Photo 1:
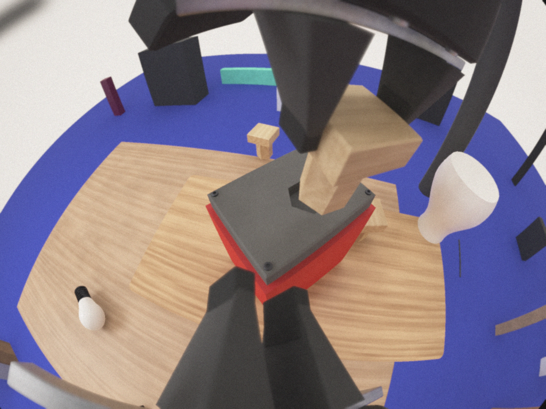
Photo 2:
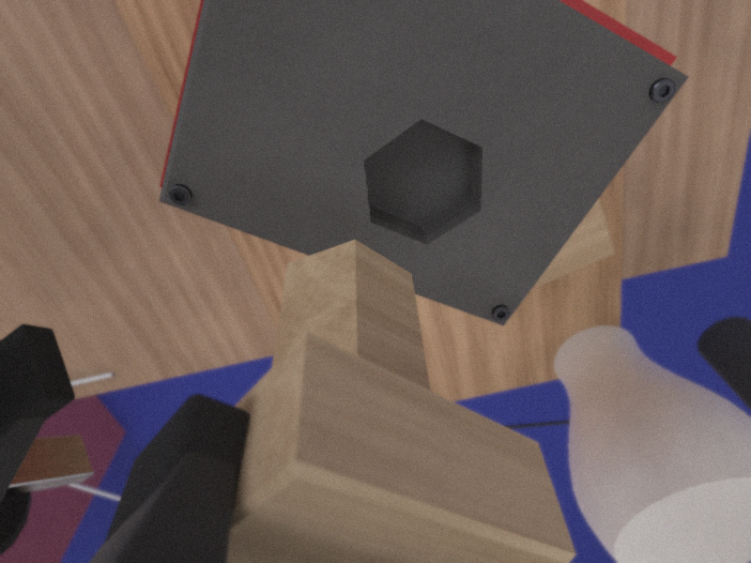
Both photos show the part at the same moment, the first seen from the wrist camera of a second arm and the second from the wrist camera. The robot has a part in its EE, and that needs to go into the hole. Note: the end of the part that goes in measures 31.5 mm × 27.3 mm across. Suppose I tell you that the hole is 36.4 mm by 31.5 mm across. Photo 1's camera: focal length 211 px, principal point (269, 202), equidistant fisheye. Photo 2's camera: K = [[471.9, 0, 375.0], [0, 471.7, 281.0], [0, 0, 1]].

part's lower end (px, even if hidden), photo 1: (321, 193)
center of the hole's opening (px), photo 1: (309, 195)
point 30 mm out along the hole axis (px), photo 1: (314, 167)
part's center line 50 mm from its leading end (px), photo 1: (351, 125)
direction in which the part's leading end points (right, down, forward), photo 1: [-0.09, 0.56, 0.83]
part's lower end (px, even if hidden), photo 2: (346, 291)
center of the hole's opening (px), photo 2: (424, 186)
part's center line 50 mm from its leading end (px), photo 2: (346, 511)
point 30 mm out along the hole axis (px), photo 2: (441, 236)
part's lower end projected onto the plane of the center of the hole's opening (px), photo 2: (348, 230)
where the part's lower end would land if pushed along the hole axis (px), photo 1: (314, 222)
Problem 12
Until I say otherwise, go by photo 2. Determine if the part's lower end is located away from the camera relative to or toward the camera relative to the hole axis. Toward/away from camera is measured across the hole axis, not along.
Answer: away
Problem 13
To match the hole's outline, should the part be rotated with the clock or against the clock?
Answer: against
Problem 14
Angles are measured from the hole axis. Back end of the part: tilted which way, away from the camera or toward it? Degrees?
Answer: Away from the camera, 7.7°
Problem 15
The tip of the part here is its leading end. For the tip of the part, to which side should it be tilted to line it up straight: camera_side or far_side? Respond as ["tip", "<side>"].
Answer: ["tip", "far_side"]
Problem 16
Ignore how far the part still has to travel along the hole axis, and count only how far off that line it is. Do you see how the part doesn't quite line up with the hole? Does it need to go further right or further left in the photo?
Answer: It needs to go further right.
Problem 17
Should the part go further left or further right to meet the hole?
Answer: right
